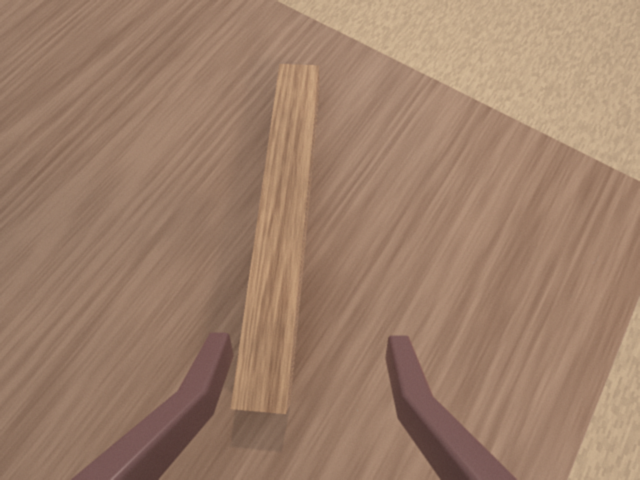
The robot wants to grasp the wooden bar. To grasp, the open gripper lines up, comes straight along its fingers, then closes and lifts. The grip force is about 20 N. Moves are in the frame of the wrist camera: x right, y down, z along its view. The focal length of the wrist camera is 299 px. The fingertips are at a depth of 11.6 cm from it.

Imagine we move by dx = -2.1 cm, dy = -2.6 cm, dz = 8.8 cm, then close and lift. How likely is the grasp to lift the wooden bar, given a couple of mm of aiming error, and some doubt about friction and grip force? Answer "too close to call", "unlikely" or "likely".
likely

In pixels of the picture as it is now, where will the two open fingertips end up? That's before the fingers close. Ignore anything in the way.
(239, 262) and (327, 262)

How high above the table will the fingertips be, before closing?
1.2 cm
